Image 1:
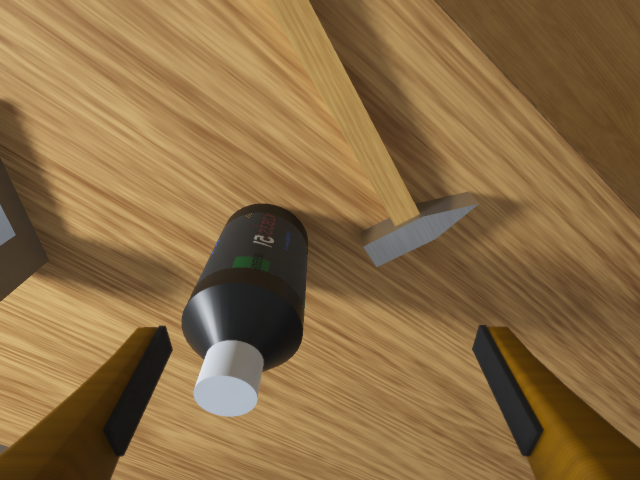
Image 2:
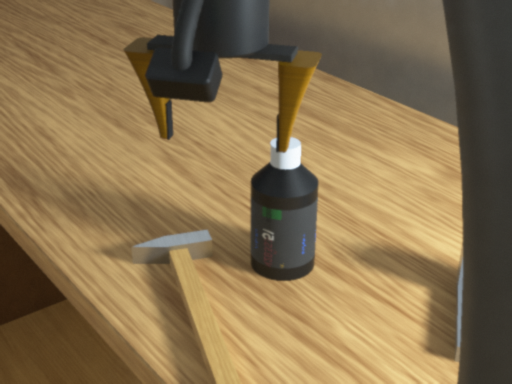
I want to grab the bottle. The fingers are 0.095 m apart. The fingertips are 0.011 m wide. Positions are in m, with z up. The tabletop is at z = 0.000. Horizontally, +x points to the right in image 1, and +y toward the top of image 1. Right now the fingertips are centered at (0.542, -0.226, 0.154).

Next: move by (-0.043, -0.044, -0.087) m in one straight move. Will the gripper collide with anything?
No.
